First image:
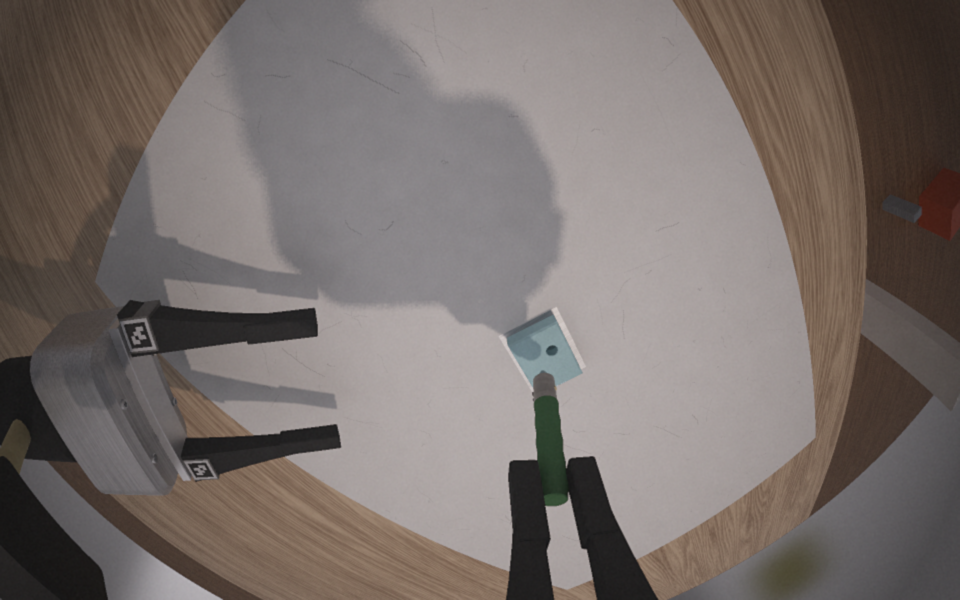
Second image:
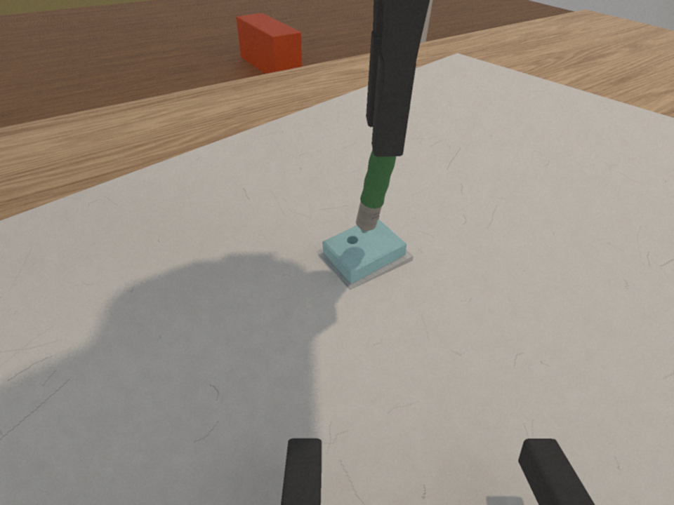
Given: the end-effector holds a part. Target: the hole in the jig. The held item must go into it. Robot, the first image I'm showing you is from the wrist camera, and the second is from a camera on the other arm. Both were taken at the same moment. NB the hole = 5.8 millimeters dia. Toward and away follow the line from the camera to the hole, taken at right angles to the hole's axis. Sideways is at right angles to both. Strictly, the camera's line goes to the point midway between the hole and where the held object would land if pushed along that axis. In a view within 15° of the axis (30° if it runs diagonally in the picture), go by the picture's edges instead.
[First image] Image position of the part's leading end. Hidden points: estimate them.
(542, 372)
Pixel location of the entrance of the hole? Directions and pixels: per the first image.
(552, 350)
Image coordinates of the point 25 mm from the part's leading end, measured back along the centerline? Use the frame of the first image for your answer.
(546, 412)
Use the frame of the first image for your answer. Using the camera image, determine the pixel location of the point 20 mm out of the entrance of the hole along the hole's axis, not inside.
(560, 372)
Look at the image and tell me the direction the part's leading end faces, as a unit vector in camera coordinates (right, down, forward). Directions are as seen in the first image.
[0.06, -0.51, 0.86]
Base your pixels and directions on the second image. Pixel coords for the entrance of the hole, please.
(352, 239)
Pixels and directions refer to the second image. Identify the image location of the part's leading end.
(363, 231)
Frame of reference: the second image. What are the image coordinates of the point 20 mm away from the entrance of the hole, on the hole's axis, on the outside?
(351, 209)
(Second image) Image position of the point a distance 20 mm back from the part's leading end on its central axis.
(371, 200)
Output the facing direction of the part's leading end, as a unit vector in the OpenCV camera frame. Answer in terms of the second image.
[-0.13, 0.64, 0.76]
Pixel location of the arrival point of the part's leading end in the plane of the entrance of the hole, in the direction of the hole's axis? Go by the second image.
(363, 247)
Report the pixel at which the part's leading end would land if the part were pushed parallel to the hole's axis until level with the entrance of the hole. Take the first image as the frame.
(539, 360)
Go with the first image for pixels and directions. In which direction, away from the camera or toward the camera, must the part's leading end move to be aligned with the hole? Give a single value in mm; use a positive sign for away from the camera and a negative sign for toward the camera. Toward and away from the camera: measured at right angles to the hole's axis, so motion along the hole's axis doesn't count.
-2.9
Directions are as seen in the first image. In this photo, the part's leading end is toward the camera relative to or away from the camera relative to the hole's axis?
away
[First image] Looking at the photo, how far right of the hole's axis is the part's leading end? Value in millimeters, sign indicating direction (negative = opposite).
-7.4
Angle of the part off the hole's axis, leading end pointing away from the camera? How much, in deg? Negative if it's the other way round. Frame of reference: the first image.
-8
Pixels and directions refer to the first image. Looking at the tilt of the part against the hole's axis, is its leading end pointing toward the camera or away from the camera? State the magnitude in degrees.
8° toward
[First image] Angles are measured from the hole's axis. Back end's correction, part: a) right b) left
a
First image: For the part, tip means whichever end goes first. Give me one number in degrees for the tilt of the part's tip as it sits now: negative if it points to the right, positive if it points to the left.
-7°
